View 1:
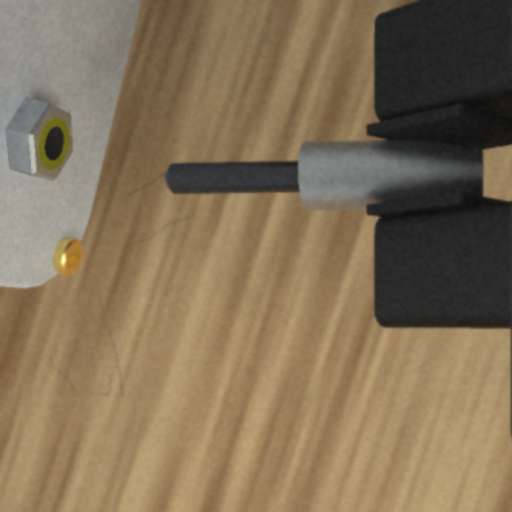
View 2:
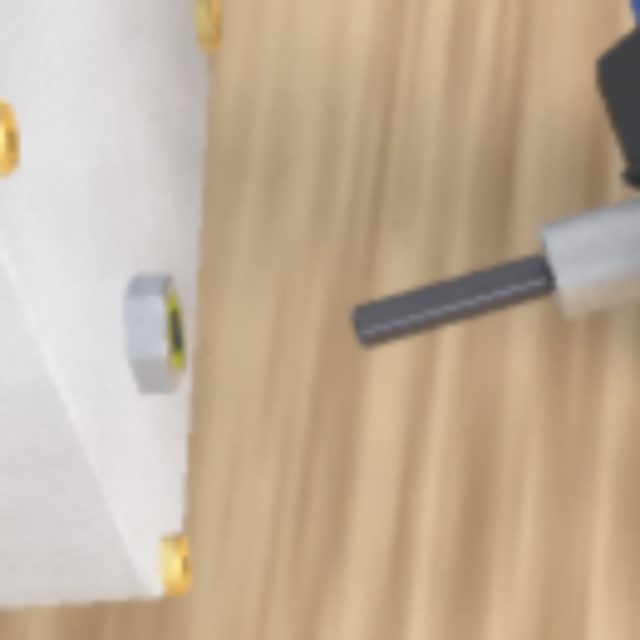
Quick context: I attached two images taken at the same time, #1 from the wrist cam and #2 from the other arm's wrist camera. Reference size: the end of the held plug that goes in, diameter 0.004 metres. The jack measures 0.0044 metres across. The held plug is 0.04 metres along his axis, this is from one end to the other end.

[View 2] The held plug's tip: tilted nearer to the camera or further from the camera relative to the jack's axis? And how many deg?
nearer, 8°
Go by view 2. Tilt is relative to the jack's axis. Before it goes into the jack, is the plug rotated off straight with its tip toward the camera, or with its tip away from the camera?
It's rotated with its tip toward the camera.
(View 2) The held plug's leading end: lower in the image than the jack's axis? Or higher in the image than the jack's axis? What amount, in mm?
lower, 1.0 mm
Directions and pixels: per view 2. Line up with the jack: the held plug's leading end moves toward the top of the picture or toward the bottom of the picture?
up
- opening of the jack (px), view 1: (54, 143)
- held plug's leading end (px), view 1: (169, 178)
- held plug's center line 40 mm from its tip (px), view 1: (479, 173)
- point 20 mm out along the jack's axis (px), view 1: (200, 179)
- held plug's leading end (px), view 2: (354, 329)
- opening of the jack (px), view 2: (175, 332)
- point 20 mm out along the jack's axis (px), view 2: (400, 315)
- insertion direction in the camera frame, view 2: [-1.00, 0.07, 0.07]
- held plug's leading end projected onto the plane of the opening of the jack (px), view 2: (176, 343)
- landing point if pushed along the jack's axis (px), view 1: (54, 150)
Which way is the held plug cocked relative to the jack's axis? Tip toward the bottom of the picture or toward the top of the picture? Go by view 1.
down
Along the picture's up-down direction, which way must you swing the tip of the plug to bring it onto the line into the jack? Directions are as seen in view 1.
Upward
